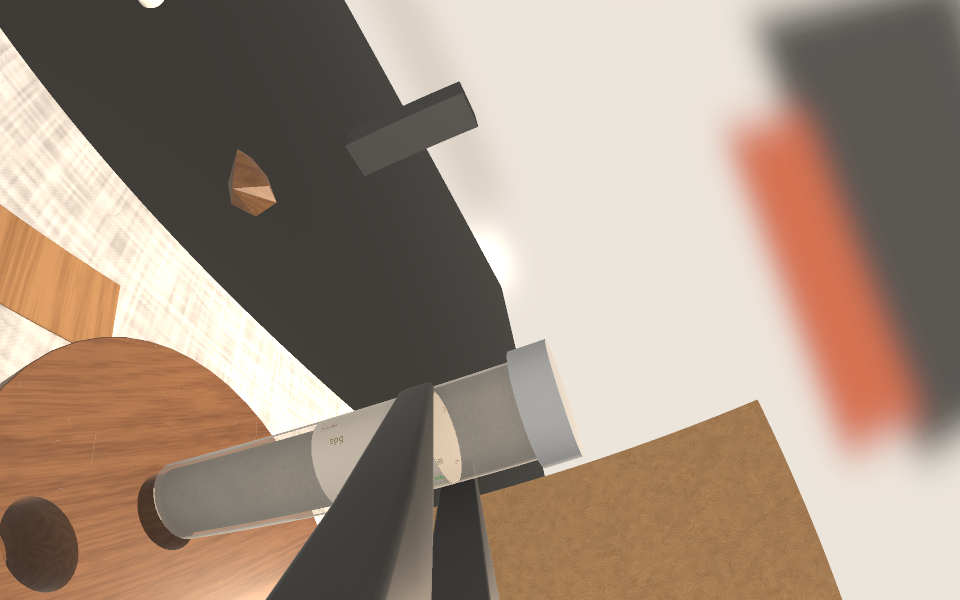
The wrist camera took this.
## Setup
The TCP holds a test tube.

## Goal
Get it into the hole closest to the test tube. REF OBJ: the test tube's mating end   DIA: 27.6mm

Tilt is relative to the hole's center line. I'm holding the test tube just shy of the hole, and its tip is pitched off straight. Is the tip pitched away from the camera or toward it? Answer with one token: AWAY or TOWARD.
TOWARD
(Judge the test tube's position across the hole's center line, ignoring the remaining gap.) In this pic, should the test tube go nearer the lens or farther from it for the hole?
Nearer
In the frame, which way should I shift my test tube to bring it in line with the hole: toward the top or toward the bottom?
bottom
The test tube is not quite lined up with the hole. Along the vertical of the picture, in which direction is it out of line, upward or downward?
Upward
